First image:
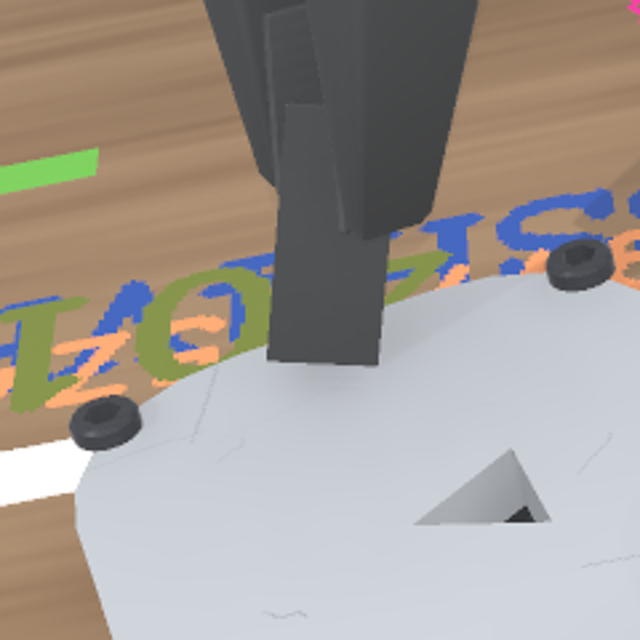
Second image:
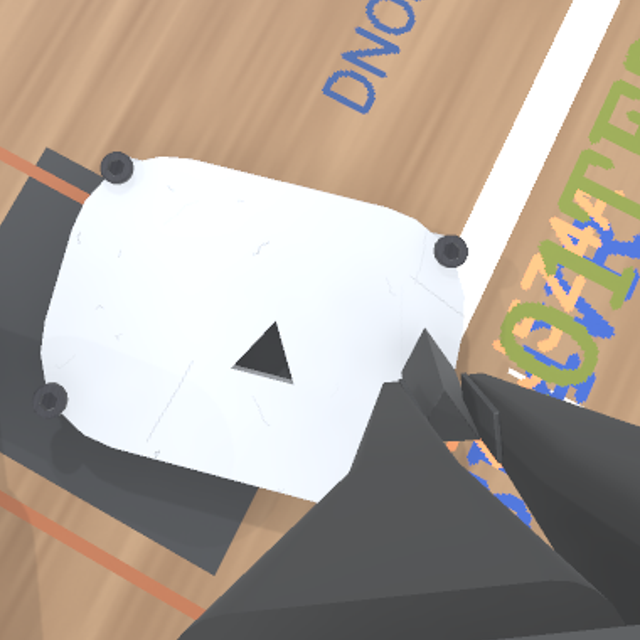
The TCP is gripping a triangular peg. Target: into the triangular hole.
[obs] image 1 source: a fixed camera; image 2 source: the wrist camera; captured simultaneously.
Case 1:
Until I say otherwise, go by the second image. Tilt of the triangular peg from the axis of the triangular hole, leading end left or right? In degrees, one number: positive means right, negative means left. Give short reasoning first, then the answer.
Leading end at [426, 356]
20 mm back along its center line: [440, 405]
If it were straight, that would be at [452, 369]
The difference has a component of 11.2 px left
At about 6.07 px/mm, that's 11.2 / 6.07 = 1.8 mm
Its back end leans asin(1.8 / 20) = 5° that way, so its leading end points right
Answer: 5
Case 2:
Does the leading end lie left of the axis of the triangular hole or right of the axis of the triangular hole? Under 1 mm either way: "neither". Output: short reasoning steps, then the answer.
Leading end at [426, 356], triangular hole at [266, 357]
Gap along the axis ≈ 1.4 mm
Pushed straight in, it lands at [425, 355]
Its miss has a component of 158.4 px right
Scale that way ≈ 5.16 px/mm
Offset = 158.4 / 5.16 = 30.7 mm
Answer: right
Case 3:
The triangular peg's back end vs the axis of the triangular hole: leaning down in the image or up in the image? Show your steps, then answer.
Leading end at [426, 356]
20 mm back along its center line: [440, 405]
If it were straight, that would be at [452, 369]
The difference has a component of 37.3 px down in the image
At about 6.32 px/mm, that's 37.3 / 6.32 = 5.9 mm
Its back end leans asin(5.9 / 20) = 17° that way, so its leading end points up in the image
Answer: down
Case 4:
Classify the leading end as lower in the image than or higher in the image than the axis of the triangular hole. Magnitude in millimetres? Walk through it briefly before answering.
Leading end at [426, 356], triangular hole at [266, 357]
Gap along the axis ≈ 1.4 mm
Pushed straight in, it lands at [425, 355]
Its miss has a component of 2.5 px up in the image
Scale that way ≈ 5.33 px/mm
Offset = 2.5 / 5.33 = 0.5 mm
Answer: 0.5 mm higher
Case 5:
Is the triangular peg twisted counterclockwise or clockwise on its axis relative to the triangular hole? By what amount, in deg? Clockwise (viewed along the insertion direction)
19° counterclockwise
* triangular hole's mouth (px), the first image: [491, 497]
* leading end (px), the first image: [321, 349]
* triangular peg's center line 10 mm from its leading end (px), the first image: [329, 254]
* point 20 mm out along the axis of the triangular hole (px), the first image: [441, 306]
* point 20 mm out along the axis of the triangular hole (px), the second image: [265, 370]
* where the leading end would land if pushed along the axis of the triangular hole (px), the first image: [324, 362]
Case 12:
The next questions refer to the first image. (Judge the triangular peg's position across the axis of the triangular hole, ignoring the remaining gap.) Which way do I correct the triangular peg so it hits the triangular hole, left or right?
right
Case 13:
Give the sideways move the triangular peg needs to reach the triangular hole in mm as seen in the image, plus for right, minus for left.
+11.1 mm
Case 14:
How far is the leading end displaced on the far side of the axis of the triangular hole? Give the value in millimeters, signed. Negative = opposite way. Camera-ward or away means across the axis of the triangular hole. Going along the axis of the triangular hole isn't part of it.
28.6
